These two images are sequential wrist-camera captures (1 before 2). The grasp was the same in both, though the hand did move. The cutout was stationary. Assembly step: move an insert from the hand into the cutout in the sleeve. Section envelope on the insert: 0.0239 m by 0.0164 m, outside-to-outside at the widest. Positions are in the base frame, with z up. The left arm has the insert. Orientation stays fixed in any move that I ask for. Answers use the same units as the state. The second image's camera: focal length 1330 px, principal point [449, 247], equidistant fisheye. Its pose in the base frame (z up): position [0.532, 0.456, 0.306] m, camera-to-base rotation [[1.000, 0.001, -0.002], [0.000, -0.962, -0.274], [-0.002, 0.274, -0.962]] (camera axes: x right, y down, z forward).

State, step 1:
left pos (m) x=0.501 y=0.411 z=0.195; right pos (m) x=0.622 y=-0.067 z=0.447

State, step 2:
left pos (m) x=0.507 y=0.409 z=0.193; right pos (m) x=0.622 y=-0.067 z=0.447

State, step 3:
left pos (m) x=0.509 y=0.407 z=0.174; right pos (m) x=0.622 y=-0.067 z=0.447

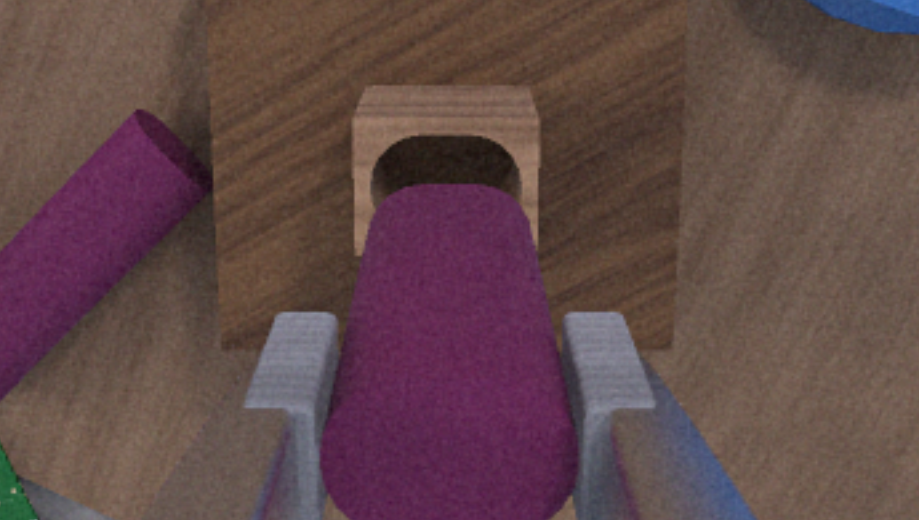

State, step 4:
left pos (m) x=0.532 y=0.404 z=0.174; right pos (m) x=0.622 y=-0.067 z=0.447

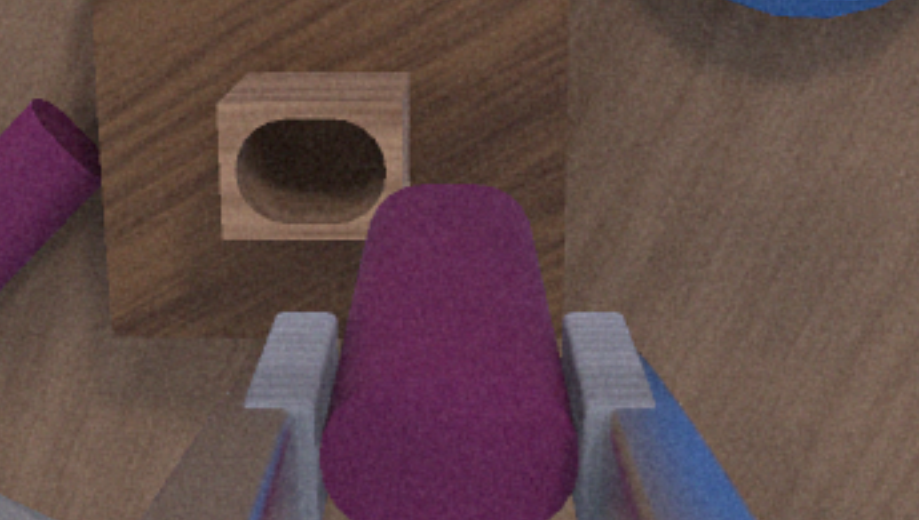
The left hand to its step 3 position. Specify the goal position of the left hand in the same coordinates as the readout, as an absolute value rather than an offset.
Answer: x=0.509 y=0.407 z=0.174
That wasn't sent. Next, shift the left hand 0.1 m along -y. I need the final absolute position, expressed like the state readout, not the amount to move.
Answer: x=0.532 y=0.304 z=0.174
